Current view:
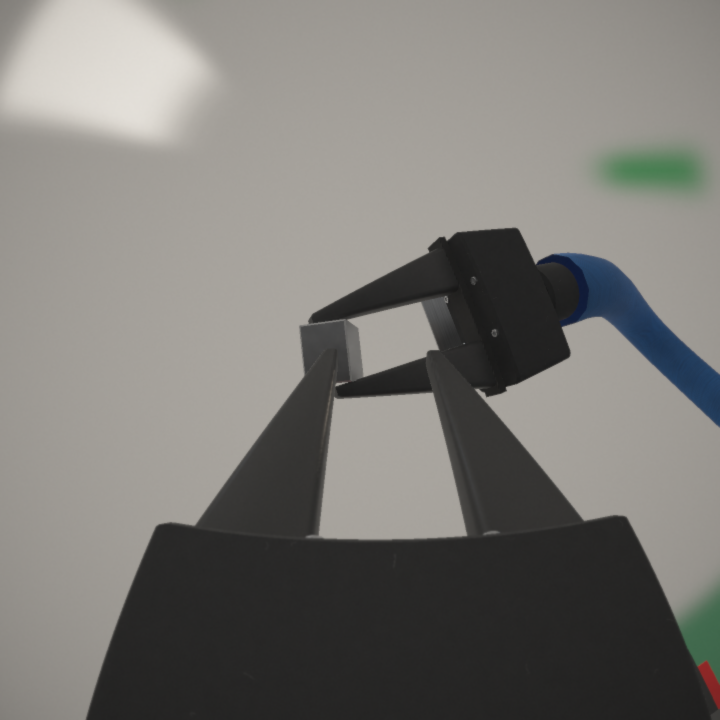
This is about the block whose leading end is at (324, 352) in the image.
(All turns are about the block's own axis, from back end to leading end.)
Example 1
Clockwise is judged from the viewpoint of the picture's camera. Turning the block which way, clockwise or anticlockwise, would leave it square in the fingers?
Anticlockwise
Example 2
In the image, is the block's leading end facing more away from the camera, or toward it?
Toward
